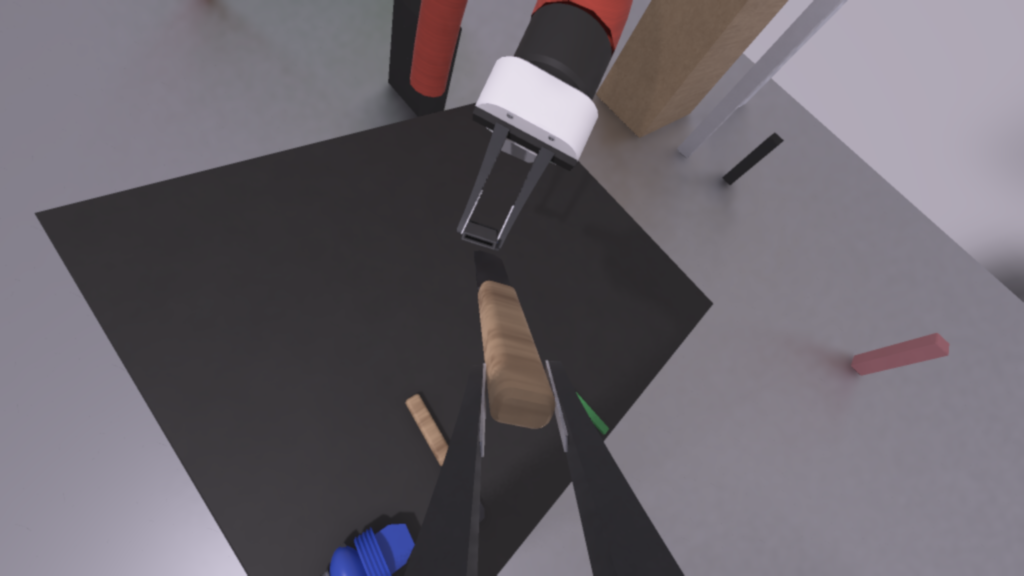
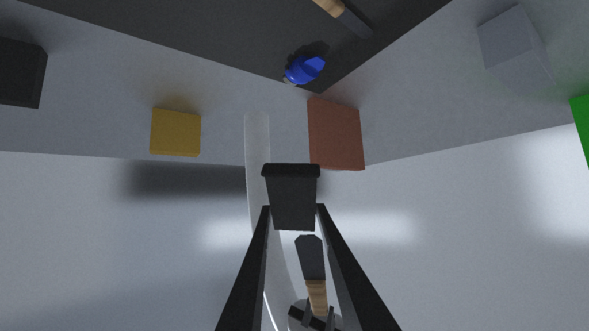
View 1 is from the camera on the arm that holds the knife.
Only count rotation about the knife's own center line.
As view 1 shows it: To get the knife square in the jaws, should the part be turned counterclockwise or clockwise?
counterclockwise

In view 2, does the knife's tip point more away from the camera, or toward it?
toward

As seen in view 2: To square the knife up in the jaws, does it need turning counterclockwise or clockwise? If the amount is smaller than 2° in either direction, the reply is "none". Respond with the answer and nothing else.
clockwise
